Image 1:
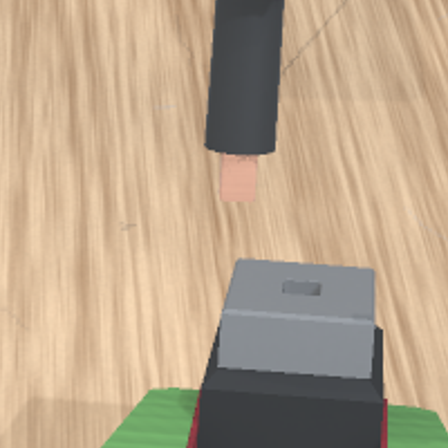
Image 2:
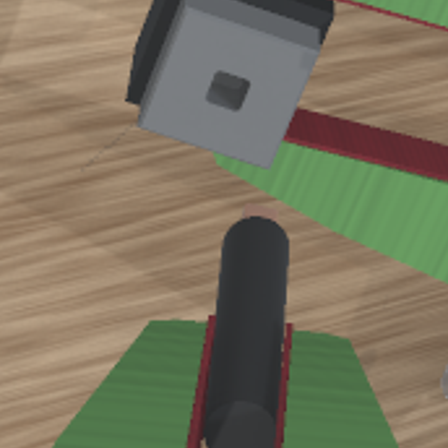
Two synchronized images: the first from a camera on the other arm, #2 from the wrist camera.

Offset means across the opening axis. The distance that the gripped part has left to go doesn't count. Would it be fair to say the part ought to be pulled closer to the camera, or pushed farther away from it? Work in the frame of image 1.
pushed
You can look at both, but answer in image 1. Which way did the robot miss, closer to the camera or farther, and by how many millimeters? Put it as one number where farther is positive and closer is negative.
-6.0 mm
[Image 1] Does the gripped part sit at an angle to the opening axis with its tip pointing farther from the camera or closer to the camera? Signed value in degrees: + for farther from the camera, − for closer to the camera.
-2
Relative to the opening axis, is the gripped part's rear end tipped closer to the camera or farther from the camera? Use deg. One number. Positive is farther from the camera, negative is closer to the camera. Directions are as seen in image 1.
+2
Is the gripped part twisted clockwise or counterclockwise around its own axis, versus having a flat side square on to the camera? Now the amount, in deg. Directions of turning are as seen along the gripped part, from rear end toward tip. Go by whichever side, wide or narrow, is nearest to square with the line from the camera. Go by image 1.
Unclear from this view: probably between 18° clockwise and 12° counterclockwise. I'd look again from closer, or from another side.
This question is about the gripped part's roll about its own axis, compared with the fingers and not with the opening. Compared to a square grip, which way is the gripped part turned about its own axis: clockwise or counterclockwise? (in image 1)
clockwise
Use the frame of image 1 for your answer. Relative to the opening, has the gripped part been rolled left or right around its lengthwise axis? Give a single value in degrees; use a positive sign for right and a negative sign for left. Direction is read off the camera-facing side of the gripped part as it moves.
+7
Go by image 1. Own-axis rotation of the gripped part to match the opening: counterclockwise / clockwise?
clockwise
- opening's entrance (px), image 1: (302, 287)
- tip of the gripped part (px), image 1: (236, 197)
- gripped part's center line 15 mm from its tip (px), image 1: (246, 52)
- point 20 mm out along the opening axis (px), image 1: (315, 107)
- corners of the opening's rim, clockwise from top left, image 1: (284, 279), (321, 282), (320, 296), (281, 293)
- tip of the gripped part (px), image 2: (258, 220)
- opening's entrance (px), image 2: (227, 91)
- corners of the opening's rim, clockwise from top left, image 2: (216, 69), (251, 81), (238, 112), (203, 101)
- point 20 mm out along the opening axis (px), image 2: (223, 188)
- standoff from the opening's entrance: 11.6 mm
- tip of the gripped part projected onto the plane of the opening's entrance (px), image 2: (258, 163)
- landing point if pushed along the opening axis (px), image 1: (229, 304)
